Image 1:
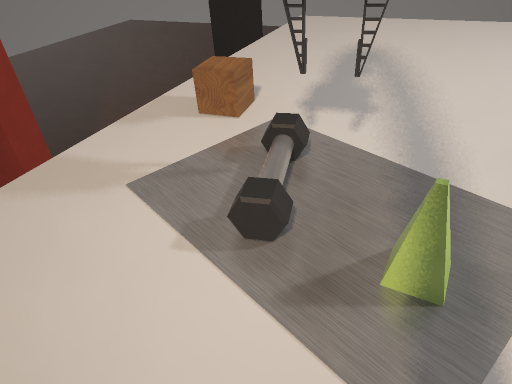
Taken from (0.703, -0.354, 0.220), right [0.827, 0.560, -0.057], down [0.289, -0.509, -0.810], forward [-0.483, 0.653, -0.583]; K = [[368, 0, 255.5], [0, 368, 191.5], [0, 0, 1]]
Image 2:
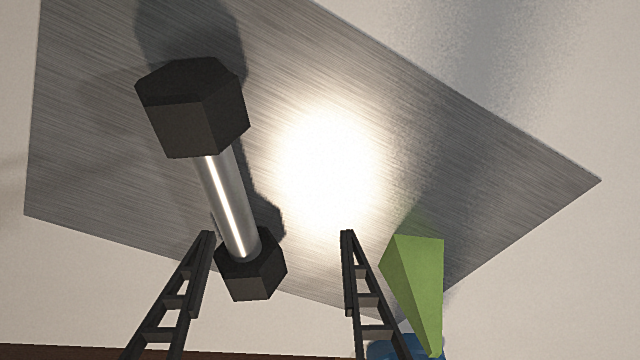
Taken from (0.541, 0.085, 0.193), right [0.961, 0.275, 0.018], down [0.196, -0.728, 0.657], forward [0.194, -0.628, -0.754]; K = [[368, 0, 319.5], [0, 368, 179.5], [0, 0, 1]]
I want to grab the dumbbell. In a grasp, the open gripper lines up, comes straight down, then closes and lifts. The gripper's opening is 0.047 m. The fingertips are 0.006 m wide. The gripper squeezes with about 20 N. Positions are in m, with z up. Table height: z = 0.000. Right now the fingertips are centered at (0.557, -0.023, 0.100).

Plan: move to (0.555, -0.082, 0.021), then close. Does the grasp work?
No.

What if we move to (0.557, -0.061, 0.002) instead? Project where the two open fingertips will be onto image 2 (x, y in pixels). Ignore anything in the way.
(239, 155) and (312, 155)

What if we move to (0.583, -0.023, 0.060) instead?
(288, 178) and (386, 178)

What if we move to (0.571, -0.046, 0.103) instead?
(243, 280) and (354, 279)

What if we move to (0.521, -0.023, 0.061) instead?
(151, 153) and (258, 153)

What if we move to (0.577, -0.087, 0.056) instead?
(254, 251) and (333, 250)

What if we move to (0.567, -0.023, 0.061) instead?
(254, 174) and (355, 173)

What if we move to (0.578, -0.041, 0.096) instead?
(263, 261) and (371, 260)

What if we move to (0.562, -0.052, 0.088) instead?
(227, 256) and (329, 255)
